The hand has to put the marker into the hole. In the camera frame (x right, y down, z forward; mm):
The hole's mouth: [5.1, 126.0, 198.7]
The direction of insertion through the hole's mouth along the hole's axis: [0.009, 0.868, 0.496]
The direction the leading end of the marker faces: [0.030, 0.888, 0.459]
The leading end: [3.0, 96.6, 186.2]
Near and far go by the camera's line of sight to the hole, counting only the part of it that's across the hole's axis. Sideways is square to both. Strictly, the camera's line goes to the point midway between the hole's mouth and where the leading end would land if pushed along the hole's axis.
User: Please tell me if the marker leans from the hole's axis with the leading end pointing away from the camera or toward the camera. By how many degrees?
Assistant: 2.4 degrees toward
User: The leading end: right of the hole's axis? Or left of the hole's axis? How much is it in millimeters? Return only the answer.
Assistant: 1.9 mm left
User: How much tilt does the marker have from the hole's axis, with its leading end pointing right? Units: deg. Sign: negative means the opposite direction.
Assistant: 1.3
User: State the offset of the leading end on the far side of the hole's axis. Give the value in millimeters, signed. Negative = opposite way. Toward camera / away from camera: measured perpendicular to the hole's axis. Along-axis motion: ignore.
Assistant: 3.7
